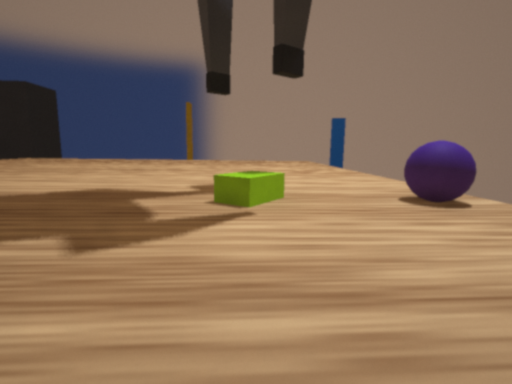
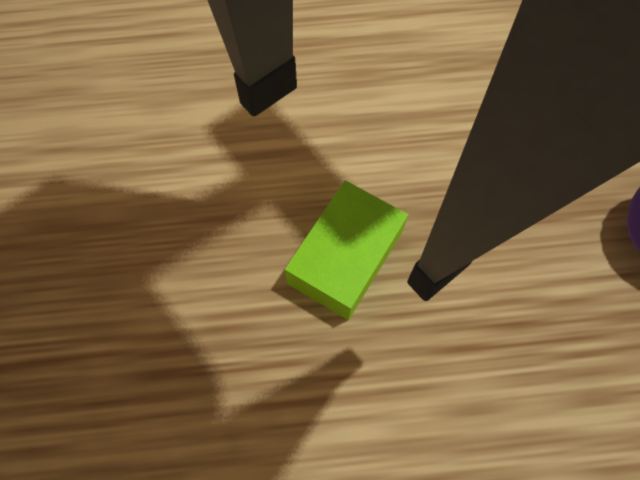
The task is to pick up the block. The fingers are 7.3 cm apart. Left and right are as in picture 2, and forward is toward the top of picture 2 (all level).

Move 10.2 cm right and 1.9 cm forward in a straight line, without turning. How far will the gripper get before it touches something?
All the way
